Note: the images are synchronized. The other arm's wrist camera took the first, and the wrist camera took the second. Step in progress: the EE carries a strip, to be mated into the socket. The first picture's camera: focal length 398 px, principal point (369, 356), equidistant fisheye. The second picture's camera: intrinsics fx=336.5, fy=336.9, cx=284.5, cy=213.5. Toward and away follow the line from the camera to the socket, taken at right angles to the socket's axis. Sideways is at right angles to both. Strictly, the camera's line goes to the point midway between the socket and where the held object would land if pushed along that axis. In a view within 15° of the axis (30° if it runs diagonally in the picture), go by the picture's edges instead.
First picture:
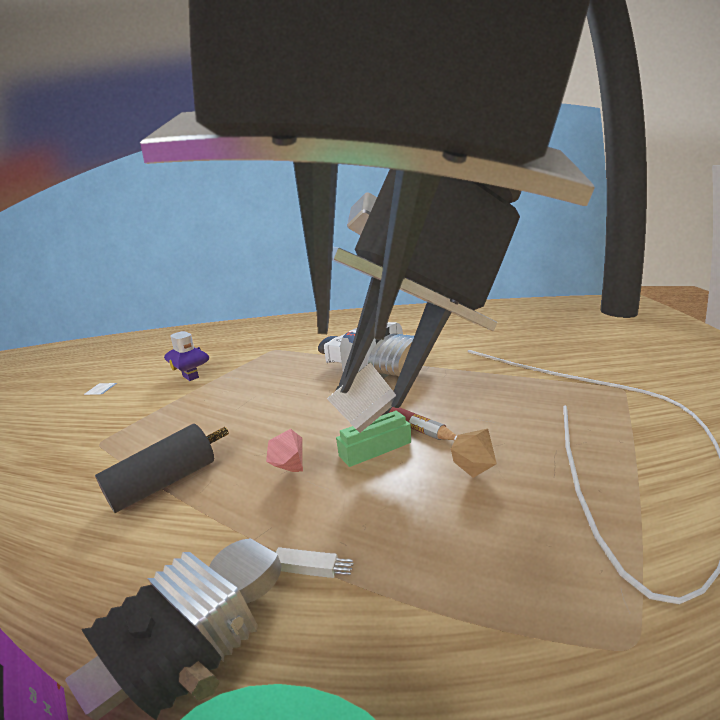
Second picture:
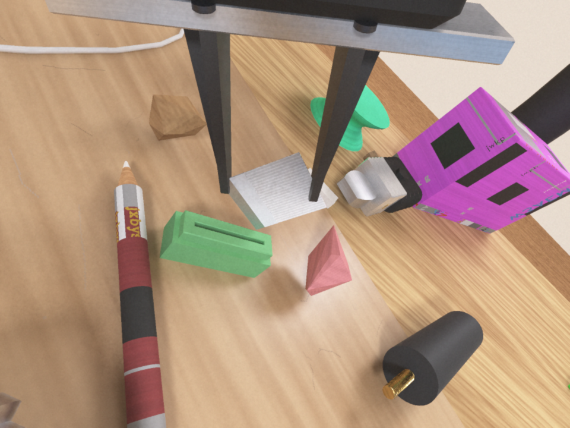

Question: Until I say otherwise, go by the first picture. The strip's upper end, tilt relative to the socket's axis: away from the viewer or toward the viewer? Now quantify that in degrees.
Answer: Toward, 16°
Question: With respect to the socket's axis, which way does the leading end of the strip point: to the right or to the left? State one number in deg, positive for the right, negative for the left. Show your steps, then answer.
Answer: Leading end at (379, 416)
20 mm back along its center line: (360, 394)
If it were straight, that would be at (376, 383)
The difference has a component of 17.3 px to the left
At about 1.88 px/mm, that's 17.3 / 1.88 = 9.2 mm
Its upper end leans asin(9.2 / 20) = 27° that way, so its leading end points to the right
=> 27
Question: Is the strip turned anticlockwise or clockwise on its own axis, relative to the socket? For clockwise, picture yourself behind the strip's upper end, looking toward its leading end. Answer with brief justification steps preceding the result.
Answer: Across its leading end, its midline runs from (360, 432) to (398, 400)
Matched to the socket, that would run from (362, 433) to (396, 398)
So it's rolled about 9° clockwise
=> Clockwise
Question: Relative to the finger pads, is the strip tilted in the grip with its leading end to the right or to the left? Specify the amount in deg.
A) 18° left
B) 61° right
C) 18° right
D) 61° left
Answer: B
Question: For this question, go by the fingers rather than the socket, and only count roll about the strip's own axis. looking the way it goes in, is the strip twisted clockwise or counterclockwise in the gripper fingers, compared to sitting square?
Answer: counterclockwise
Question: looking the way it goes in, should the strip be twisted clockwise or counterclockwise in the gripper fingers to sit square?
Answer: clockwise
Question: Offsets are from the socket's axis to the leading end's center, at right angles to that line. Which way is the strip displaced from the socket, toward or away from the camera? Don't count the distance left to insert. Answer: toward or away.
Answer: toward
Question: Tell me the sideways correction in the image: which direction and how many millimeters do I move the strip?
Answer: Left, 4.3 mm
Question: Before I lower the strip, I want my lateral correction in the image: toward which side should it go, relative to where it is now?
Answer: The left.
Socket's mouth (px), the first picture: (372, 423)
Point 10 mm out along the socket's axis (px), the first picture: (371, 408)
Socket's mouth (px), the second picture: (231, 233)
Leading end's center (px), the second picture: (239, 207)
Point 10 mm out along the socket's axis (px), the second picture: (244, 221)
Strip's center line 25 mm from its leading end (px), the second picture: (298, 187)
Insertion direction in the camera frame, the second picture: [-0.58, 0.51, 0.64]
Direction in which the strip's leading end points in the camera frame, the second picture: [-0.92, 0.29, 0.27]
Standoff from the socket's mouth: 7.7 mm
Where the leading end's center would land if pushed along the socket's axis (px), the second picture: (230, 217)
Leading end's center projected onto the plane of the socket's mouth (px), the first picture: (380, 428)
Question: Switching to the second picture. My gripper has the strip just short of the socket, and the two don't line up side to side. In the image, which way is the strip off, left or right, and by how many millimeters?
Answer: Left, 5.1 mm
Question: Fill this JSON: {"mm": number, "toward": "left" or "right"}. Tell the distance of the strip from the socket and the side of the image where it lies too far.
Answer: {"mm": 5.1, "toward": "left"}
